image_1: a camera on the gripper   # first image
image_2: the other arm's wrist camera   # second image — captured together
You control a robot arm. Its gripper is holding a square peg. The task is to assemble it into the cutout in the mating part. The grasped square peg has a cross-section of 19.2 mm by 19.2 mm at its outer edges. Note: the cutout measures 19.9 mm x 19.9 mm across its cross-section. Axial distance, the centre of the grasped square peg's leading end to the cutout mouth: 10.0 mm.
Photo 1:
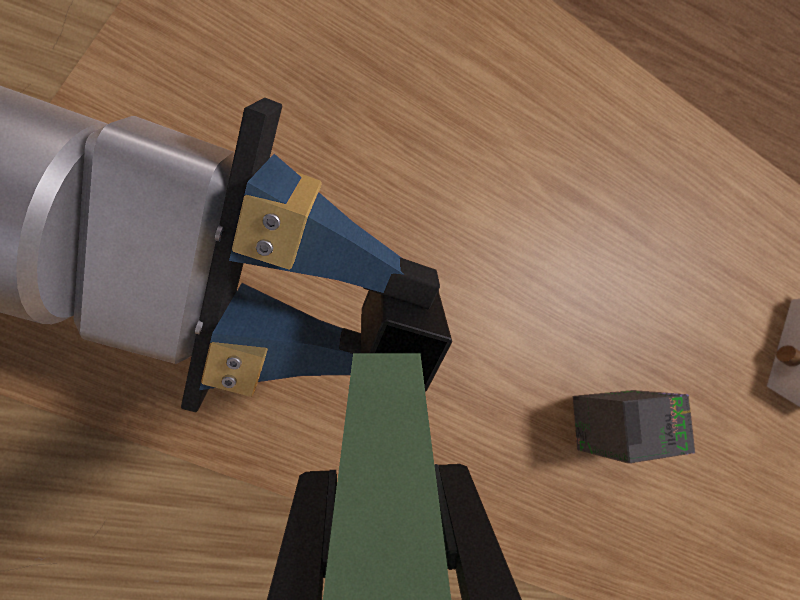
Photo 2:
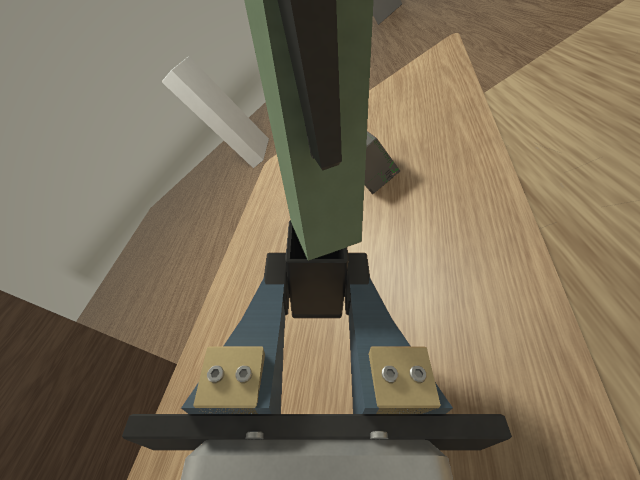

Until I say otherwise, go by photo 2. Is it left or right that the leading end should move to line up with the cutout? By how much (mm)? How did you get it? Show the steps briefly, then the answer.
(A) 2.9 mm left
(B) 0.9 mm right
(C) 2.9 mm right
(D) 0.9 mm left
Leading end at [324, 231], cutout at [316, 239]
Gap along the axis ≈ 10.0 mm
Pushed straight in, it lands at [324, 250]
Its miss has a component of 7.6 px right
Scale that way ≈ 2.63 px/mm
Offset = 7.6 / 2.63 = 2.9 mm
=> A
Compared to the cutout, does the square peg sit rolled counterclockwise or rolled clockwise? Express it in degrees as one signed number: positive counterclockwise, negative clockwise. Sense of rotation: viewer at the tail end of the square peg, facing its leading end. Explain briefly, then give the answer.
Across its leading end, its midline runs from [298, 239] to [350, 222]
Matched to the cutout, that would run from [297, 232] to [352, 229]
So it's rolled about 20° counterclockwise
=> 20
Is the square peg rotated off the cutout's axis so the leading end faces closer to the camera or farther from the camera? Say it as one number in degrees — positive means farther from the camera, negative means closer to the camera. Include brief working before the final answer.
If it were straight, the square peg would be seen about 45° from end-on
It's seen about 41° from end-on
Its tail end leans 45 - 41 = 4° closer to the camera, so its leading end points farther from the camera
=> 4
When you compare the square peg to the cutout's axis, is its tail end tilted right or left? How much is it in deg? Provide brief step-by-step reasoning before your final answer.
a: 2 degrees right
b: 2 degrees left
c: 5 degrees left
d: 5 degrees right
Leading end at [324, 231]
20 mm back along its center line: [320, 187]
If it were straight, that would be at [326, 184]
The difference has a component of 5.2 px left
At about 3.3 px/mm, that's 5.2 / 3.3 = 1.6 mm
Its tail end leans asin(1.6 / 20) = 5° that way, so its leading end points right
=> c
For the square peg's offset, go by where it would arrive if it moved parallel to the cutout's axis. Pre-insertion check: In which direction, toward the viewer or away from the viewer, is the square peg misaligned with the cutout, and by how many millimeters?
Toward the viewer, 5.6 mm
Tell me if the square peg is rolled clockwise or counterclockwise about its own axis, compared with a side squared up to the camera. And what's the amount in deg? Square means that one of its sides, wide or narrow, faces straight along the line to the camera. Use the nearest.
counterclockwise, 17 degrees
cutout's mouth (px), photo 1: [405, 358]
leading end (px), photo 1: [386, 381]
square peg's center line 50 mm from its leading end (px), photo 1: [386, 524]
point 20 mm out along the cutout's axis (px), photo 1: [410, 402]
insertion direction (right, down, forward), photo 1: [-0.06, -0.50, 0.86]
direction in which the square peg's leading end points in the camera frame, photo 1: [-0.03, -0.41, 0.91]
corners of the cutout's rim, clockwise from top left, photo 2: [292, 221], [341, 221], [344, 258], [289, 258]
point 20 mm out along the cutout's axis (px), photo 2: [316, 198]
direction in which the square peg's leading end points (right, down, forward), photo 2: [0.08, 0.64, 0.77]
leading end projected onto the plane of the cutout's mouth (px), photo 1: [385, 360]
